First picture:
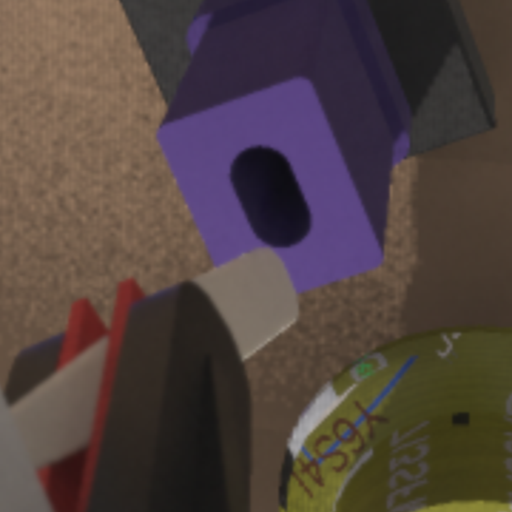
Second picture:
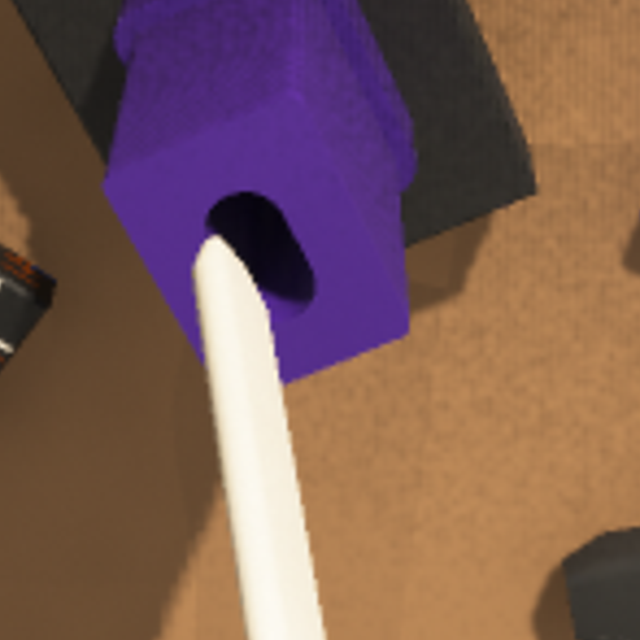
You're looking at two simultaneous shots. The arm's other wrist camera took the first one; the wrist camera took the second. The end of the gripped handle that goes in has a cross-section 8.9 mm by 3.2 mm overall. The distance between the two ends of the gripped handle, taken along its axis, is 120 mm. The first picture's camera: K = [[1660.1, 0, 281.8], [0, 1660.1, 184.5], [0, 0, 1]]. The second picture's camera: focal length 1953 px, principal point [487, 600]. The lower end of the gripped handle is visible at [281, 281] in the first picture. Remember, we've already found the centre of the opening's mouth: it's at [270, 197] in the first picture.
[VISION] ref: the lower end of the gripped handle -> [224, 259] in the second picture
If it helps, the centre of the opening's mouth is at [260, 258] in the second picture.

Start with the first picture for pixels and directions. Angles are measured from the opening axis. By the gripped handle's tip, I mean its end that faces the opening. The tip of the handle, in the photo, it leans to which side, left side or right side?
right
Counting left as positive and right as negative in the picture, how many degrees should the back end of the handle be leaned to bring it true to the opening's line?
-11°
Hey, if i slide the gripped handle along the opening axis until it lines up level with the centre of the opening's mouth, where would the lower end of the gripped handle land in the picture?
[291, 239]
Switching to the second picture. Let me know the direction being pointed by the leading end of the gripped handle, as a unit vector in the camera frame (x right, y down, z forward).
[-0.19, -0.79, 0.58]
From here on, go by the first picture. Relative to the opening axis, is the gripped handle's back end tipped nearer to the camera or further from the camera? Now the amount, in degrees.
16 degrees nearer
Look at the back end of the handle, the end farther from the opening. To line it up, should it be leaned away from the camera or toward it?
Away
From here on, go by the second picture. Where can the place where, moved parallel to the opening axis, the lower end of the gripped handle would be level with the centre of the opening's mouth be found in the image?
[229, 204]
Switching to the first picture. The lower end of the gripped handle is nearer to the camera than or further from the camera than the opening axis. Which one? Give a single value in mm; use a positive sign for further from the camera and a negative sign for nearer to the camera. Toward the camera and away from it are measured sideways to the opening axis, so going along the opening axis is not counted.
+4.5
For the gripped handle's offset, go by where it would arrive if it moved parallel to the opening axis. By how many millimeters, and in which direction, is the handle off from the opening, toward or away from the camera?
4.5 mm away from the camera
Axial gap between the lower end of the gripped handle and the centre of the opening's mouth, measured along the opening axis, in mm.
10.9 mm
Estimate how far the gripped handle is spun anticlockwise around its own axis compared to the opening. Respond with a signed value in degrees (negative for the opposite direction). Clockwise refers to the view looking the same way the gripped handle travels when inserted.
+5
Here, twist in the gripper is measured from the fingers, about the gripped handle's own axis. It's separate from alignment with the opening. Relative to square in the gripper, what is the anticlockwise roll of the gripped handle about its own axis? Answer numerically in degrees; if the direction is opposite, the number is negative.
0
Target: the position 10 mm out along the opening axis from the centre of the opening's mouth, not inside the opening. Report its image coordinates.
[261, 233]
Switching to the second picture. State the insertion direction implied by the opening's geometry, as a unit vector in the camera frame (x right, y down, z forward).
[-0.07, -0.58, 0.81]
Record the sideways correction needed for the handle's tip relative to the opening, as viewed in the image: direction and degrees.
Right, 9°
